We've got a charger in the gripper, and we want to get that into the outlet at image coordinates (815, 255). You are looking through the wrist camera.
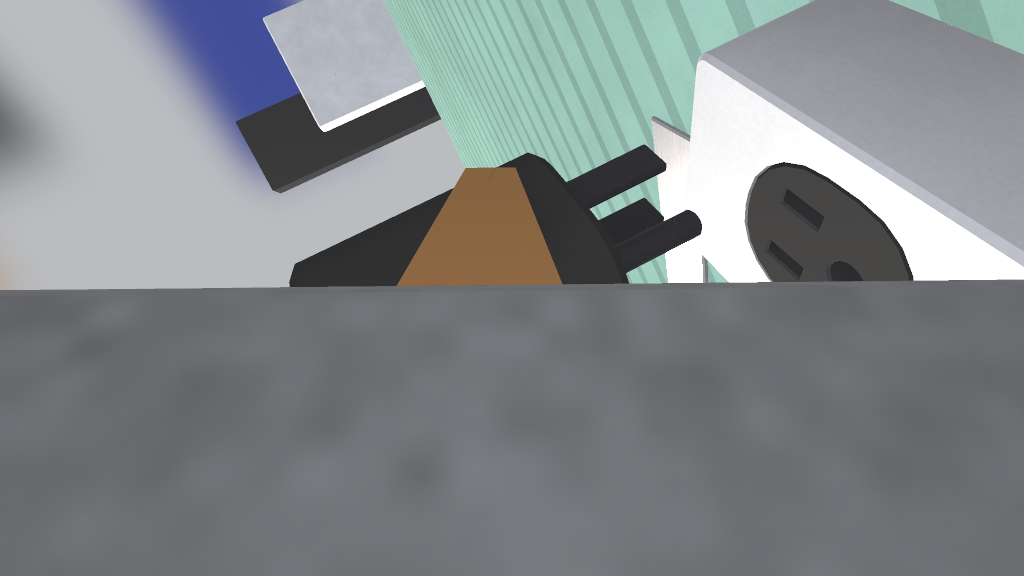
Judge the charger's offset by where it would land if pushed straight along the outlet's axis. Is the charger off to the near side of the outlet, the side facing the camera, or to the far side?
far
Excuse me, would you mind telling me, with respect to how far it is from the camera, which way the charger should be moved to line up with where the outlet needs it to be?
Nearer the camera
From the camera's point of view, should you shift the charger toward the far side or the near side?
The near side
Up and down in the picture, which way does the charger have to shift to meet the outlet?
Down
